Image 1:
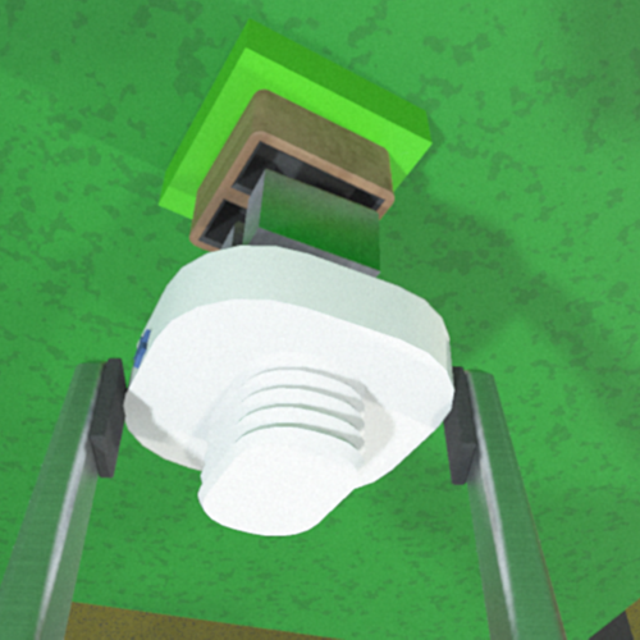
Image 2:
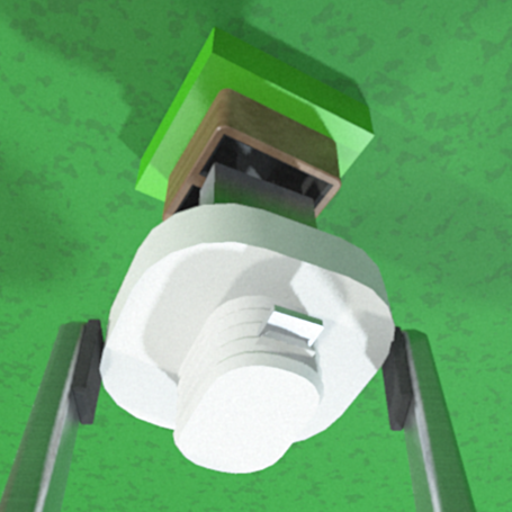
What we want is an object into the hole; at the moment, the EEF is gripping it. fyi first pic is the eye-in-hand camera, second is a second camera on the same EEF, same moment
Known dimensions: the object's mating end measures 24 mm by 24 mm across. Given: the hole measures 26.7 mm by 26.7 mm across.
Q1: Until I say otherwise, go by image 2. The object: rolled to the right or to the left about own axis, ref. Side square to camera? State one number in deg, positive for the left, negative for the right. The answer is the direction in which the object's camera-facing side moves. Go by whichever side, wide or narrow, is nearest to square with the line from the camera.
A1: -25
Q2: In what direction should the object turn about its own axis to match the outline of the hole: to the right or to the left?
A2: right
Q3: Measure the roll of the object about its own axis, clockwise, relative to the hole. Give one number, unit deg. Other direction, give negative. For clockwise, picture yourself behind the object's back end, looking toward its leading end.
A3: -4
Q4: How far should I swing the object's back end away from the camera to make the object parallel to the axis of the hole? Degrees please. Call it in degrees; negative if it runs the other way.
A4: 4
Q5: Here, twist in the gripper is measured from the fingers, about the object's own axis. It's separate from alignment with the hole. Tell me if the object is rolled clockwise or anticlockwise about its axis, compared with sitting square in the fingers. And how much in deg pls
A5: clockwise, 23°
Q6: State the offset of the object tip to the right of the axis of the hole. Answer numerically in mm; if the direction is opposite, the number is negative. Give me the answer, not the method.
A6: -2
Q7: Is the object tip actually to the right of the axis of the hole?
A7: no
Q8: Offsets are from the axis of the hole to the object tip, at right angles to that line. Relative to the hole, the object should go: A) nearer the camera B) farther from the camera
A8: A
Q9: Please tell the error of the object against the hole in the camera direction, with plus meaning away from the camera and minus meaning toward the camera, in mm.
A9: +1 mm
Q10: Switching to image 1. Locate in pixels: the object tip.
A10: [297, 228]
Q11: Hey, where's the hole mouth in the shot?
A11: [289, 220]
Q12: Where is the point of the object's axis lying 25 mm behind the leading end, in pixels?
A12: [290, 324]
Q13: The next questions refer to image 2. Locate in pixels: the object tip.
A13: [242, 218]
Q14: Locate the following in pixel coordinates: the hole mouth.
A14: [250, 203]
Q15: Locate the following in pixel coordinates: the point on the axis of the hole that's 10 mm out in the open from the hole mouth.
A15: [249, 231]
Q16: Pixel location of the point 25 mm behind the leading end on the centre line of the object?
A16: [244, 290]
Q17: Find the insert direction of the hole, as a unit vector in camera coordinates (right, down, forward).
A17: [-0.01, -0.69, 0.72]
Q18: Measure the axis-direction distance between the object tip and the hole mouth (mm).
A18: 4 mm
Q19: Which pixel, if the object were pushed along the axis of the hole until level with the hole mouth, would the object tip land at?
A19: [243, 206]
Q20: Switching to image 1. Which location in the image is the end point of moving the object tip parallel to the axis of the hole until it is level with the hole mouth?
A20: [297, 216]
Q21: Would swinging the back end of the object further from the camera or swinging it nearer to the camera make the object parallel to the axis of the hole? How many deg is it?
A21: nearer, 4°
